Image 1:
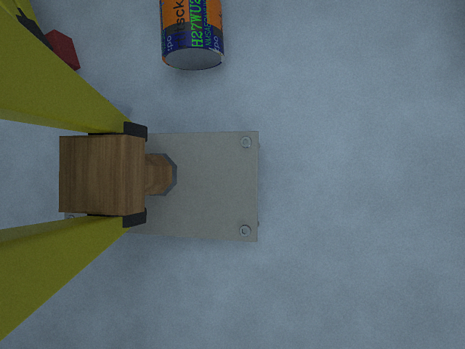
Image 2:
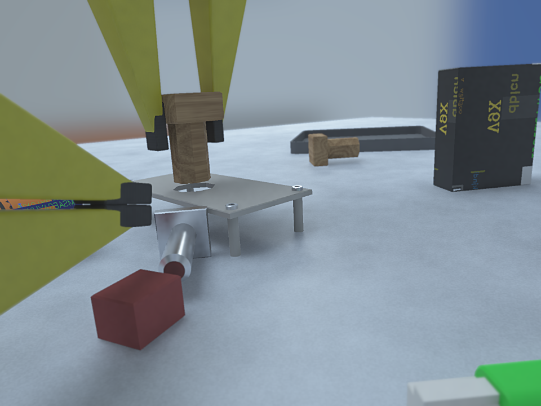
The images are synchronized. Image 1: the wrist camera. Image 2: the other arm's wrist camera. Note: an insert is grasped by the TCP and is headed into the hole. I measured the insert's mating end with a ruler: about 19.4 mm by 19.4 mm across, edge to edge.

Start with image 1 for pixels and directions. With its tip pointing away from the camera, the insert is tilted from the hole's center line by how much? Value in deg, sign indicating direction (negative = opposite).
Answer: 0
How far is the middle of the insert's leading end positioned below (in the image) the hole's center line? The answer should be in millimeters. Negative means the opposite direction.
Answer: -0.1
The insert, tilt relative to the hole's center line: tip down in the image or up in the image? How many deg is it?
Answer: 0°
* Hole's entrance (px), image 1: (157, 174)
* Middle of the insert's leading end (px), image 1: (155, 174)
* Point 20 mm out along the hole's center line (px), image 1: (136, 174)
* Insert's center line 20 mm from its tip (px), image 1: (132, 174)
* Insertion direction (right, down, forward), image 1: [0.26, 0.00, 0.96]
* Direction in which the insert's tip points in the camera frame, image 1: [0.26, 0.00, 0.96]
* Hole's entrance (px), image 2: (194, 187)
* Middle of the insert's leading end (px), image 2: (192, 180)
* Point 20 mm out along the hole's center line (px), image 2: (190, 152)
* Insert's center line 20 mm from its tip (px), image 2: (189, 144)
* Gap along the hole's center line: 4.0 mm
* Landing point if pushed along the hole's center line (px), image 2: (193, 187)
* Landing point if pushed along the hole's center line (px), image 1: (159, 174)
